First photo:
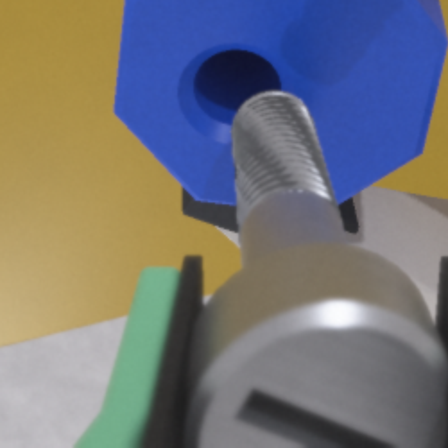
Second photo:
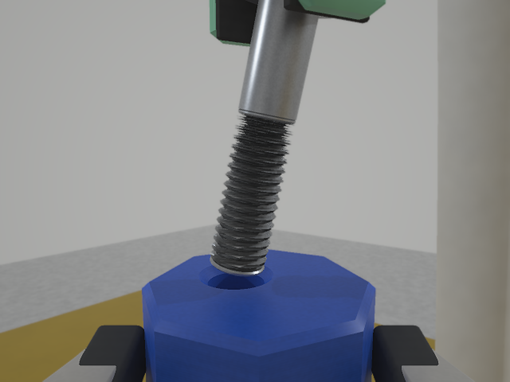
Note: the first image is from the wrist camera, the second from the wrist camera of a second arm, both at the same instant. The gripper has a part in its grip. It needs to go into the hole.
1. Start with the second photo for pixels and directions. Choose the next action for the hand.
Tilt the part's tail end 11° left and 3° farther from the camera, pivoting on its tip. Shift the part 6 mm farther from the camera. Then guide it straight in.
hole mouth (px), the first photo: [236, 95]
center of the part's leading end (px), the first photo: [272, 127]
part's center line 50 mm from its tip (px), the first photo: [308, 333]
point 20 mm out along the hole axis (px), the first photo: [220, 173]
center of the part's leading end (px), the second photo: [236, 265]
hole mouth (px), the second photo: [236, 274]
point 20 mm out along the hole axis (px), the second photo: [235, 187]
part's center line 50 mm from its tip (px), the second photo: [286, 18]
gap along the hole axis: 4 mm
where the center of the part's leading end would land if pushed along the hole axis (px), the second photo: [236, 285]
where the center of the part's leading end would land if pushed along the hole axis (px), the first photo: [274, 111]
